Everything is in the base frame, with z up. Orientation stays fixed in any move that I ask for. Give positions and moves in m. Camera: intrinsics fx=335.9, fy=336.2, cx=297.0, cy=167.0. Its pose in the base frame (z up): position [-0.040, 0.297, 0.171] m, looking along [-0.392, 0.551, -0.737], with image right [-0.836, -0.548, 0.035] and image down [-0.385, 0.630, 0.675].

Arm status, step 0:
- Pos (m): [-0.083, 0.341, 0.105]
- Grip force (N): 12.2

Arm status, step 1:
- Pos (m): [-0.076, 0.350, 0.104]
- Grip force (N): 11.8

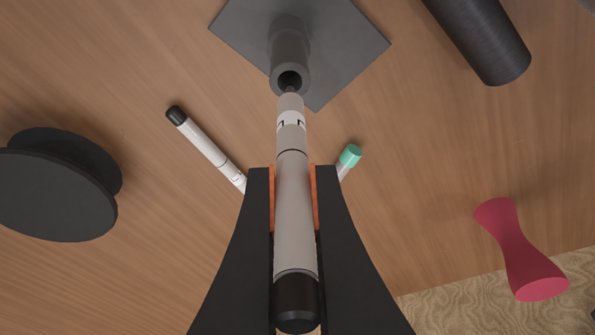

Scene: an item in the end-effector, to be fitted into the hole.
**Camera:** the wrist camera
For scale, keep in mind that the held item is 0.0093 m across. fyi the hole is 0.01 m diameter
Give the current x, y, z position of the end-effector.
[-0.076, 0.350, 0.104]
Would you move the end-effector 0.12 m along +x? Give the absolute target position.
[0.044, 0.350, 0.104]
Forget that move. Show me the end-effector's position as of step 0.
[-0.083, 0.341, 0.105]
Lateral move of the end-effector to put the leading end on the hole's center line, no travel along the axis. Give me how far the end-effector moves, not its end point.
[0.000, 0.000, 0.000]
